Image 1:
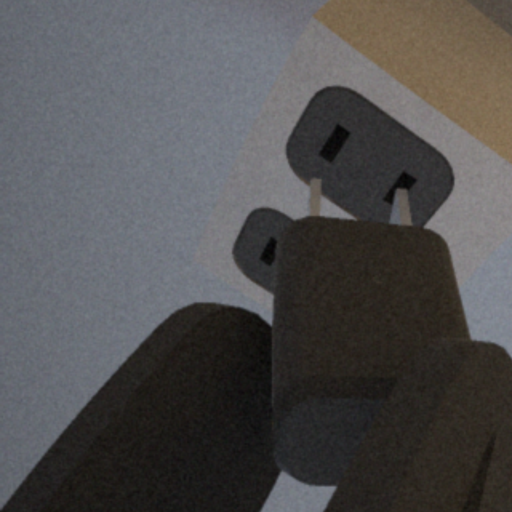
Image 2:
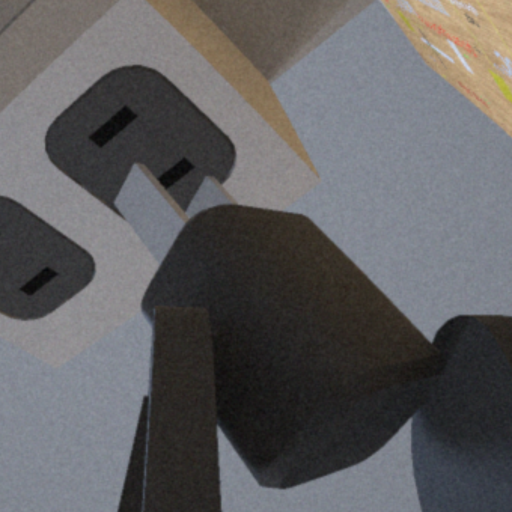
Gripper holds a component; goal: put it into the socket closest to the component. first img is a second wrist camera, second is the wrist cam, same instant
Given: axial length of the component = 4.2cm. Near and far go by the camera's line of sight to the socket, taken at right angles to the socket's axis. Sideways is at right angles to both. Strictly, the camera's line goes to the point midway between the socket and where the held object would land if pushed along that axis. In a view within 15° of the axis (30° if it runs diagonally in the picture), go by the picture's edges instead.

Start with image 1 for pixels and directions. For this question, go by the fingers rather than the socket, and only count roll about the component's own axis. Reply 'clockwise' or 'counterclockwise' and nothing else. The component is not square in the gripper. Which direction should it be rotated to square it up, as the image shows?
counterclockwise
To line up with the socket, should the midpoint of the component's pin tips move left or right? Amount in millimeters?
left, 1.1 mm
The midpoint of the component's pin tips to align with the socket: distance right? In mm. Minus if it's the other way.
-1.1
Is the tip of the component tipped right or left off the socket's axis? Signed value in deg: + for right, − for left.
-18
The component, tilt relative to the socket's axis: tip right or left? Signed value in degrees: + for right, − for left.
-18
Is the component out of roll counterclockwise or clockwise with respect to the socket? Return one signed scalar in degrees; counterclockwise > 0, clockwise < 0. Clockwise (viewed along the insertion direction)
19
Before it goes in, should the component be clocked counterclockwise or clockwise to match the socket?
clockwise
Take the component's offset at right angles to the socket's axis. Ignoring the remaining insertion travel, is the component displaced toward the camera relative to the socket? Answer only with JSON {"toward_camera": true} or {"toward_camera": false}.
{"toward_camera": true}
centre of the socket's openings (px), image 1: [366, 167]
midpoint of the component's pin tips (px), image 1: [355, 201]
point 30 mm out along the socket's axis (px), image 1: [293, 305]
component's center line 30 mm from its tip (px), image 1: [368, 356]
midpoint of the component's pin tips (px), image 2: [164, 188]
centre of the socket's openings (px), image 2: [143, 152]
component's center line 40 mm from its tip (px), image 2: [353, 415]
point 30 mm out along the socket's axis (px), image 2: [170, 302]
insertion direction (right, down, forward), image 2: [-0.09, -0.61, 0.79]
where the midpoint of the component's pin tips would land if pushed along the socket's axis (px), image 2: [156, 148]
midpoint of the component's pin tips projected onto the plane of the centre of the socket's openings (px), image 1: [376, 163]
